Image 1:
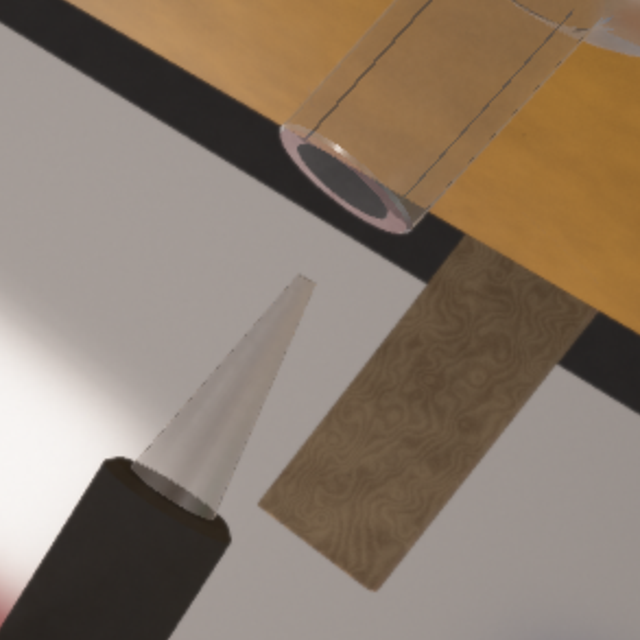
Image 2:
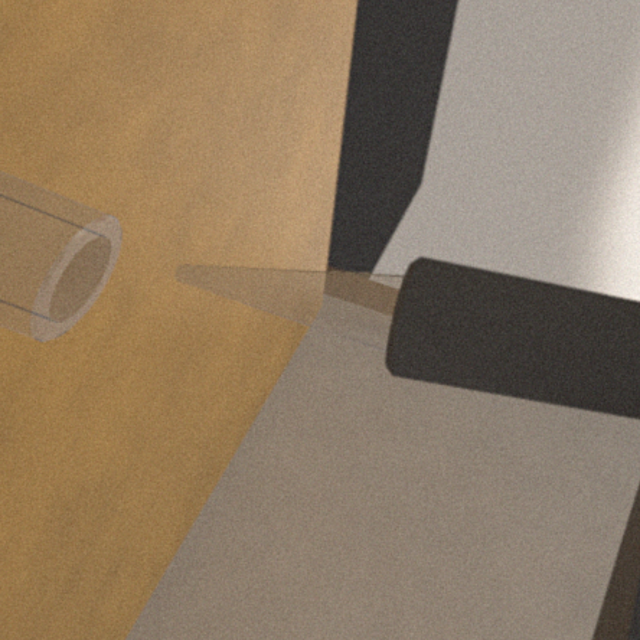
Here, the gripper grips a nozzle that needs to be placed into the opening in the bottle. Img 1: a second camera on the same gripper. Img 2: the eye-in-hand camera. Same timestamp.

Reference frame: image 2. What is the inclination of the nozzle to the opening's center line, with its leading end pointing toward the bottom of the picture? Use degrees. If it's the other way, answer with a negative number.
12

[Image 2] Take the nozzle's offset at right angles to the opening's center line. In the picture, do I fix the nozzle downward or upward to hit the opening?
Fix it downward in the picture.

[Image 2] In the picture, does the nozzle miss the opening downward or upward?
It misses upward in the picture.
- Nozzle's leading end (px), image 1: (307, 279)
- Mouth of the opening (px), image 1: (341, 181)
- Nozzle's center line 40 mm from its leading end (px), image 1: (104, 599)
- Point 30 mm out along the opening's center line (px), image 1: (141, 404)
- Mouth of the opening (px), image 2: (81, 279)
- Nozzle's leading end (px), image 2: (178, 272)
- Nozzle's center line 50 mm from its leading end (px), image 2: (583, 349)
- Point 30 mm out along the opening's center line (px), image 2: (326, 374)
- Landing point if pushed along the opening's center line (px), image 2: (101, 241)
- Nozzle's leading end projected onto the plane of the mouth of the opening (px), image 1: (367, 211)
